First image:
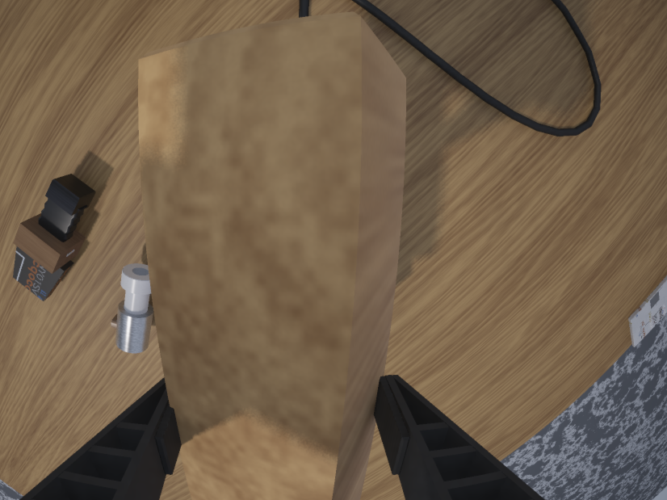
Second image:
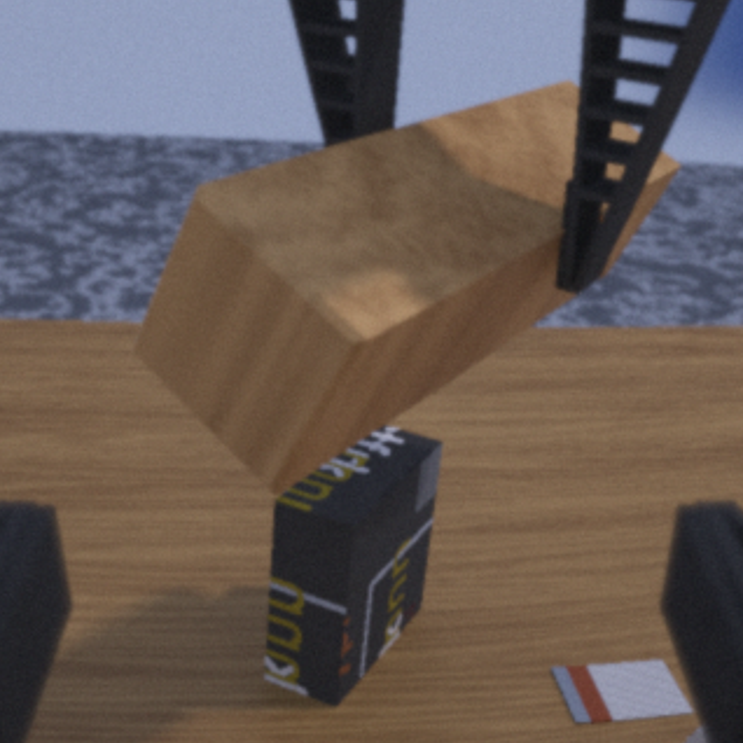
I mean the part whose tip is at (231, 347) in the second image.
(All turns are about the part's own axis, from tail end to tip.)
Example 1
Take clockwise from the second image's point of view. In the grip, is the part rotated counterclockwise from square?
no
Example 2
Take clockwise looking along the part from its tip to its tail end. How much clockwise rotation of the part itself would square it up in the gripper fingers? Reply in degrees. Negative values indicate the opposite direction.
-26
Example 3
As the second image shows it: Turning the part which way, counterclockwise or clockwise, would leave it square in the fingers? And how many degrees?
26 degrees counterclockwise
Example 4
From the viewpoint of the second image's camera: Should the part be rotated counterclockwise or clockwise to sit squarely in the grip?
counterclockwise
